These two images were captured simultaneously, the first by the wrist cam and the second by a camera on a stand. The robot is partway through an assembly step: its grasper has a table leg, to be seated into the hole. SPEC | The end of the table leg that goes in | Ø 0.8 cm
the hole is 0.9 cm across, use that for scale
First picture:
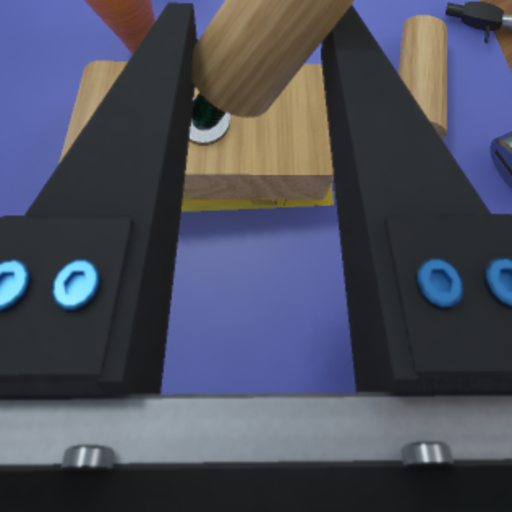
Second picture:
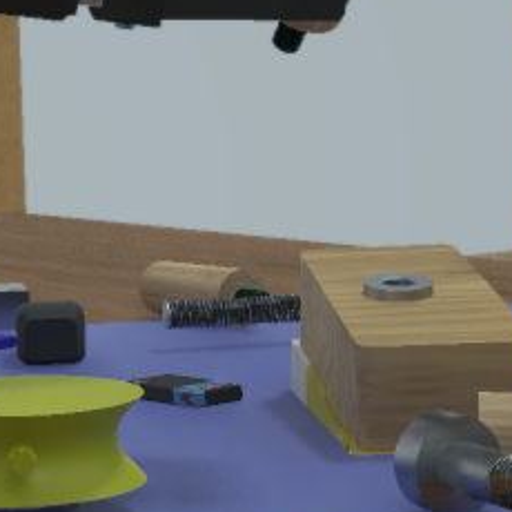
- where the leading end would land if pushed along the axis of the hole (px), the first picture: (215, 206)
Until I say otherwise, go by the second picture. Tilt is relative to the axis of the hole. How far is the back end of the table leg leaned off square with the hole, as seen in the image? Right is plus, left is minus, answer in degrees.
20.5°
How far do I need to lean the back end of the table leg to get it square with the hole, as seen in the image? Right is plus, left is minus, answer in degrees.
-20.5°
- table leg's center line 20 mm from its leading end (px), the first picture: (246, 56)
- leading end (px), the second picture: (285, 44)
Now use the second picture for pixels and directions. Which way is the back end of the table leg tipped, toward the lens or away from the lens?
Toward the lens
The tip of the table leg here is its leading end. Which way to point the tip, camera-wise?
Toward the camera.
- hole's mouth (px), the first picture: (204, 117)
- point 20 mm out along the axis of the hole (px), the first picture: (201, 92)
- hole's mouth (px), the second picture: (398, 281)
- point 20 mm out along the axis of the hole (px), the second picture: (398, 210)
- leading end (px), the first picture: (203, 114)
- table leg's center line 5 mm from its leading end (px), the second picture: (291, 30)
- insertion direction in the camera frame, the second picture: [0.04, 0.97, 0.22]
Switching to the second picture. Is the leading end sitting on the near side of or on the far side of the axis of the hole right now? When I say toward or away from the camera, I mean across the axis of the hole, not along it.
near side
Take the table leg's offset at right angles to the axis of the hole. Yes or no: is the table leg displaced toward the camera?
Yes
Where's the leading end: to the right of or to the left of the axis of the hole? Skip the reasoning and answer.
left
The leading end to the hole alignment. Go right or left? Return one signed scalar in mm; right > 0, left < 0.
30
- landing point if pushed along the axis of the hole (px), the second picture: (287, 291)
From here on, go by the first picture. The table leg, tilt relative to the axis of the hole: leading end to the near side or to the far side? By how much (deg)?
11.8 degrees to the near side
